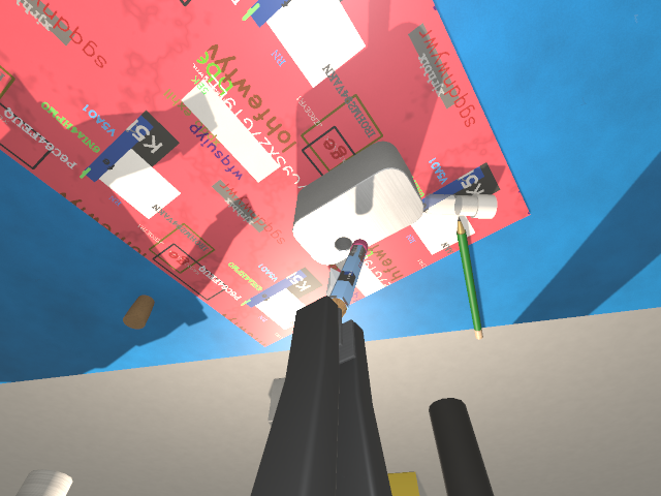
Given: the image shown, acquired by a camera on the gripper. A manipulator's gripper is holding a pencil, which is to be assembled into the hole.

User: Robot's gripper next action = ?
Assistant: Swing the pencil's tail end 9.8° right and 19.2° away from the camera, pivoting on its leading end. Shift the pencil 10.6 mm left and 6.1 mm away from the camera. Then slide it straight in.
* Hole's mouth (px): x=343, y=244
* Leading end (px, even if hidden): x=360, y=246
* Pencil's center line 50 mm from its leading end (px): x=347, y=278
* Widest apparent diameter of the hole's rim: 16 px
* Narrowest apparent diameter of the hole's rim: 13 px
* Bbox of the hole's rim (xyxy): [335, 237, 351, 250]
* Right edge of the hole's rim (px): x=351, y=243
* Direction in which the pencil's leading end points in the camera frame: [0.20, -0.32, 0.93]
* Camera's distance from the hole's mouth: 23.2 cm
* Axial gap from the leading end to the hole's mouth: 11.4 mm
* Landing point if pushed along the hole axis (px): x=359, y=235
